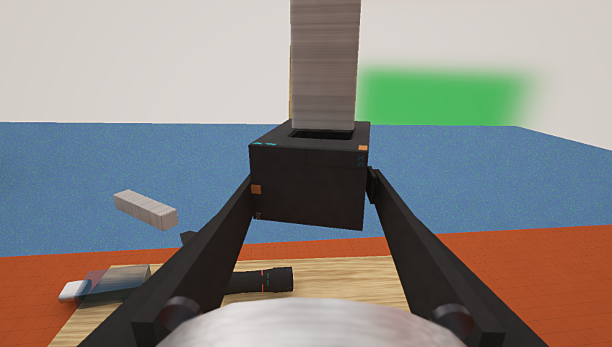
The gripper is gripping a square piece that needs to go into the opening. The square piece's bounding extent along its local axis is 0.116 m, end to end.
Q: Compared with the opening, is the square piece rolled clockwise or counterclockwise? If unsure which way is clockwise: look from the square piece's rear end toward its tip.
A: counterclockwise
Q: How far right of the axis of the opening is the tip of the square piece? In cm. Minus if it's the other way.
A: 0.05
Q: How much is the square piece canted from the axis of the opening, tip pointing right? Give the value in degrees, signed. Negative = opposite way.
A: 0.0
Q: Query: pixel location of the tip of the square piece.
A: [324, 126]
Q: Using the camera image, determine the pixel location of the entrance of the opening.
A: [323, 131]
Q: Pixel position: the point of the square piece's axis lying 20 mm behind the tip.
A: [325, 76]
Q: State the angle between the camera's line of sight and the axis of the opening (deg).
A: 77.9
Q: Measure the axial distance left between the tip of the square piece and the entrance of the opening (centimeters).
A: 0.26
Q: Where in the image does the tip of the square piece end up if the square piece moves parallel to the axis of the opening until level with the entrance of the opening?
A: [324, 132]
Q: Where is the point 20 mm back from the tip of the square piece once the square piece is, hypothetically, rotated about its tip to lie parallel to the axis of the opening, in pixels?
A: [325, 76]
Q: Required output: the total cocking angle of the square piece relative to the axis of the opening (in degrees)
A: 0.0
